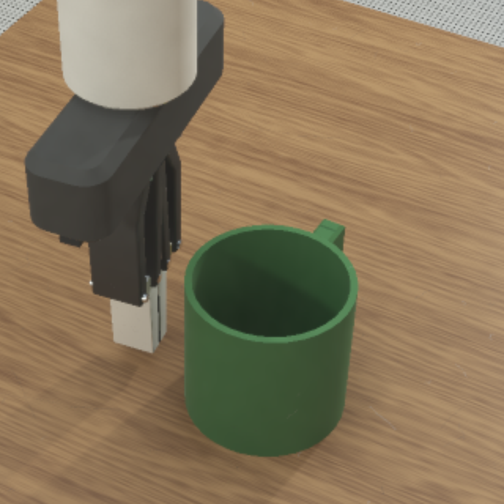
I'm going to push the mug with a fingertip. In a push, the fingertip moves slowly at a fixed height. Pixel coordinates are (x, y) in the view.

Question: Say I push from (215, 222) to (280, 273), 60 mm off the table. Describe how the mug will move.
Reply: It slides, and turns clockwise by about 20° (seen from above).

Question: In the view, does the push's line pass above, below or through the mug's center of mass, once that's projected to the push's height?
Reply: Above it

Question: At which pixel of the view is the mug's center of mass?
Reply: (272, 342)

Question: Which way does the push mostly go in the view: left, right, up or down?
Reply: right
